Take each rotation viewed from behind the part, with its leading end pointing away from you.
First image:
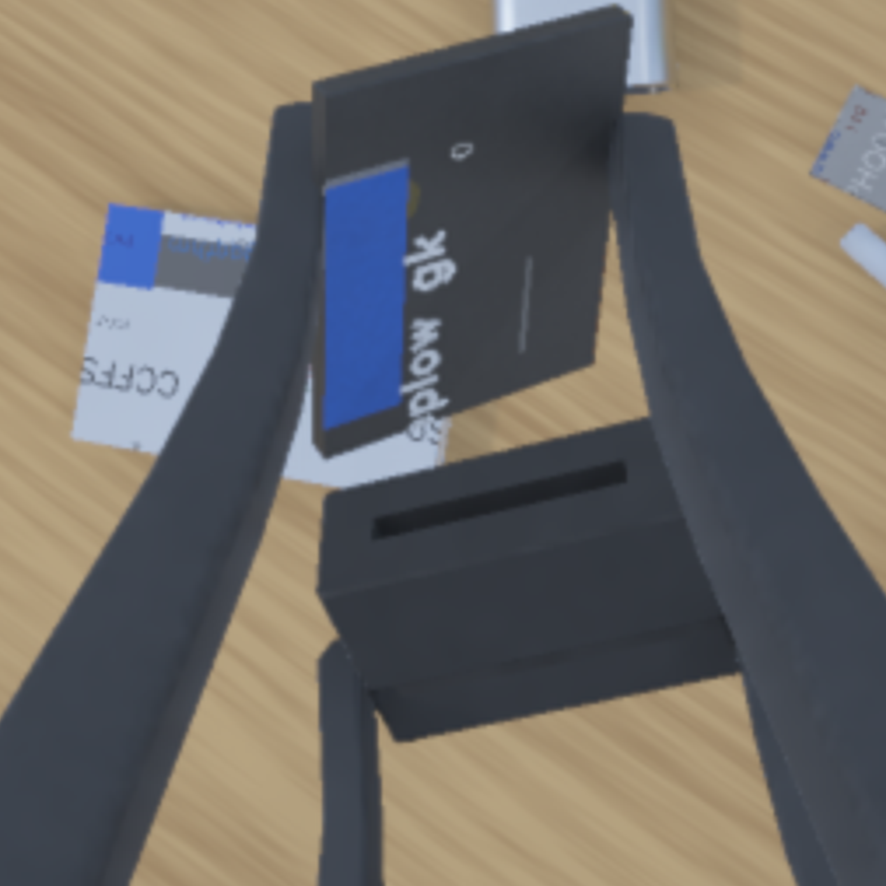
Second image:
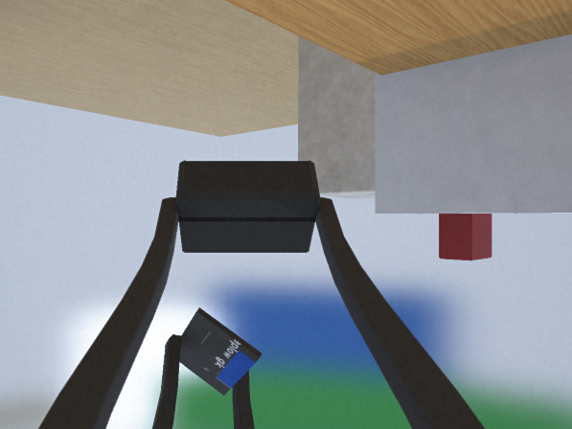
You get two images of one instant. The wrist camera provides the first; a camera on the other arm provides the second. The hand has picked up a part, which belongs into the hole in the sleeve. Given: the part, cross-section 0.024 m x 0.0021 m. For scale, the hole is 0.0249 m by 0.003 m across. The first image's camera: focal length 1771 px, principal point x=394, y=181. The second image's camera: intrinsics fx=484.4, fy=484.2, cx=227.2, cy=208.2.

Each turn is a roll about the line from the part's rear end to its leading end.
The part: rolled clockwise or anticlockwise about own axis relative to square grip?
anticlockwise

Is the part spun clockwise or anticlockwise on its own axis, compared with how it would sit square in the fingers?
anticlockwise
